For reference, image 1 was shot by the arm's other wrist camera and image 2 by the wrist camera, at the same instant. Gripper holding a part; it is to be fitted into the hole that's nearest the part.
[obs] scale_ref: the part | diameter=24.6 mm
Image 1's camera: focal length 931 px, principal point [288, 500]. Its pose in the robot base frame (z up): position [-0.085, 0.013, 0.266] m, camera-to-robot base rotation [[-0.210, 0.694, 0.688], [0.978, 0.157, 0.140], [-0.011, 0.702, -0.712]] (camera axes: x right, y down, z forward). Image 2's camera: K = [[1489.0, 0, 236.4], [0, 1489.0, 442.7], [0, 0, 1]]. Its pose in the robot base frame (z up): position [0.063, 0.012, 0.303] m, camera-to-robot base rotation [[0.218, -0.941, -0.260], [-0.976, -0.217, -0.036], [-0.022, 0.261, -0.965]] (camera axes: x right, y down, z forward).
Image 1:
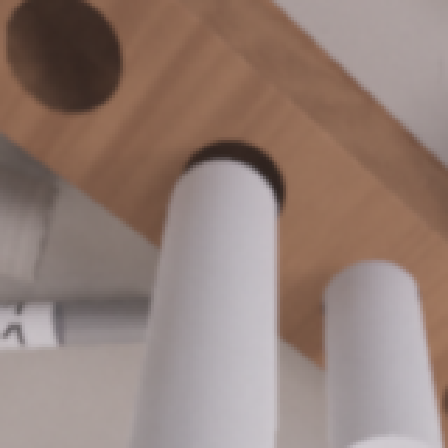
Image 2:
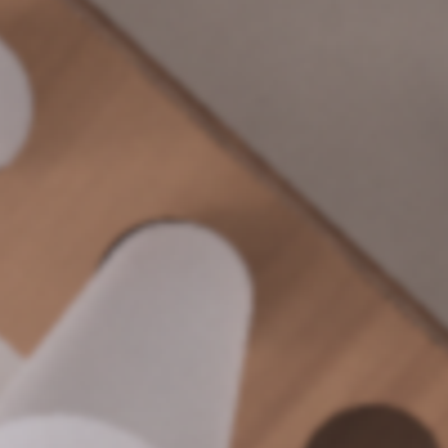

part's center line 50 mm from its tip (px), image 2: [145, 366]
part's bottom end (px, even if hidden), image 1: [223, 210]
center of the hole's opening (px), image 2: [168, 294]
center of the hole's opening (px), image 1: [232, 192]
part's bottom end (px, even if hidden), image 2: [175, 297]
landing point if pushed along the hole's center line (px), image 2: [178, 290]

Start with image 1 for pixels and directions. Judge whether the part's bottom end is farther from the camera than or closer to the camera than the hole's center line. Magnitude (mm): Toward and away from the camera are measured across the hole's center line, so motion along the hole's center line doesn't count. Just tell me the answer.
farther, 1.0 mm

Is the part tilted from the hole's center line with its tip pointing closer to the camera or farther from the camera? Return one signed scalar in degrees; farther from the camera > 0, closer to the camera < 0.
1
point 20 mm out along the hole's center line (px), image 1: [227, 234]
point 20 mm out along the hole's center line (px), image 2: [160, 315]
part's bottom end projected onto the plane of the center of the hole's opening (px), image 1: [225, 195]

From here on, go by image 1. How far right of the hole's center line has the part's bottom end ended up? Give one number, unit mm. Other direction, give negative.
-1.5
